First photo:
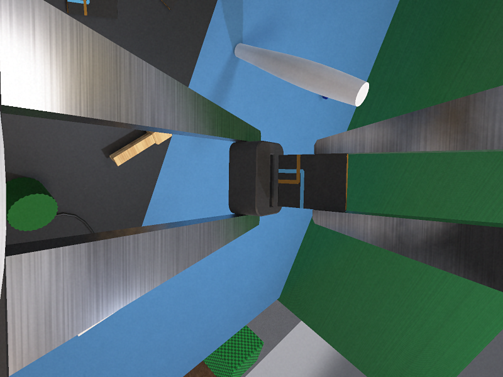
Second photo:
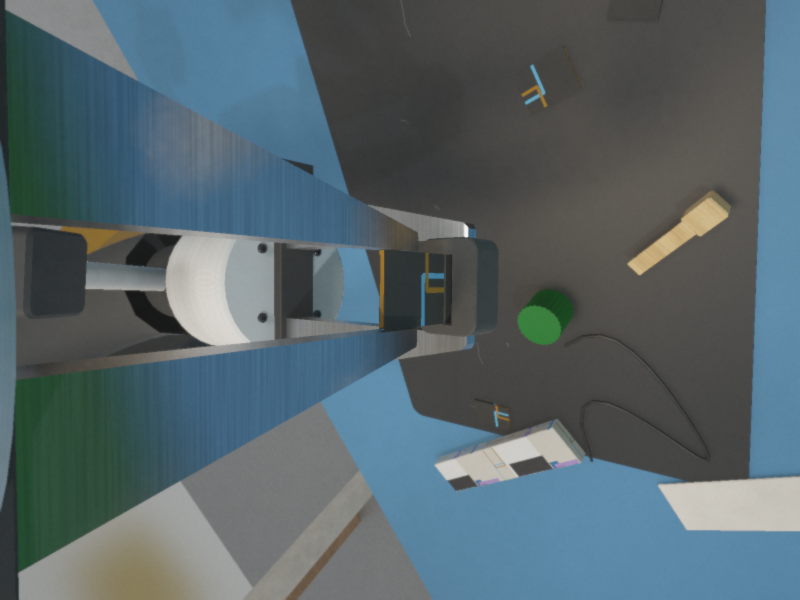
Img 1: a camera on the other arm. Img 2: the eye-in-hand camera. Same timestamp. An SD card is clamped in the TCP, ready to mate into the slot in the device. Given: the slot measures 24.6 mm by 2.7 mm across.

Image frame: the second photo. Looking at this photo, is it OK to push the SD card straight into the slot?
Yes. It's lined up and straight, so guide it straight in.
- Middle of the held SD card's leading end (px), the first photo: [279, 180]
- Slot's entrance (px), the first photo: [272, 180]
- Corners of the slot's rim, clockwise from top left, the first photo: [271, 154], [273, 154], [272, 205], [270, 206]
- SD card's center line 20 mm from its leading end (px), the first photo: [319, 181]
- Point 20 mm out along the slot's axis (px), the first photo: [310, 181]
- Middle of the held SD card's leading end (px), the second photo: [441, 289]
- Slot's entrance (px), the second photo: [447, 288]
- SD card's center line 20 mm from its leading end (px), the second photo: [406, 289]
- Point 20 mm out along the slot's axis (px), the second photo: [413, 289]
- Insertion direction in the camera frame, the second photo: [0.62, -0.03, 0.78]
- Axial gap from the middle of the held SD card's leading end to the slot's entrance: 3.9 mm
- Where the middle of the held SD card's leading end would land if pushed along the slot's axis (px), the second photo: [447, 288]
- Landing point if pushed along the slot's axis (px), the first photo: [272, 180]
